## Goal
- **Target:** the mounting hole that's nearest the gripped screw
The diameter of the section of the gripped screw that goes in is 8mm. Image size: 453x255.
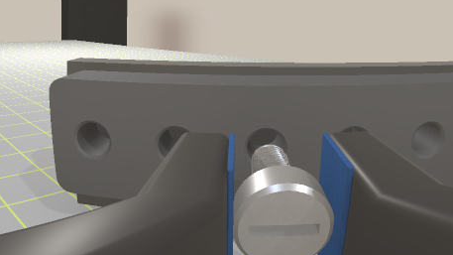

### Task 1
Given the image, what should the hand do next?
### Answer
It's lined up and straight, so guide it straight in.

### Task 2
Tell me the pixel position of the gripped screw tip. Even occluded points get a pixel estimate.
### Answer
[269, 160]

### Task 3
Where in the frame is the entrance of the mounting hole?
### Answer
[265, 148]

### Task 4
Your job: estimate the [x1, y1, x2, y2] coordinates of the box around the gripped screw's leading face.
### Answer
[251, 144, 286, 176]

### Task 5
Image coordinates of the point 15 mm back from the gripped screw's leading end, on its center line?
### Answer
[275, 190]

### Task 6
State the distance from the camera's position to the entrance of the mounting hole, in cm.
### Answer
9.1 cm

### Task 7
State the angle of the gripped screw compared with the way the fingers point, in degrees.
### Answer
0

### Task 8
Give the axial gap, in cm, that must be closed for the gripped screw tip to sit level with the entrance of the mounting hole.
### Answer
0.82 cm

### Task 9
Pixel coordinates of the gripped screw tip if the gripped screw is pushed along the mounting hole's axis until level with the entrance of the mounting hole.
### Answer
[266, 148]

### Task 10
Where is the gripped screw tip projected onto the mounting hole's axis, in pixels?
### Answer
[268, 161]
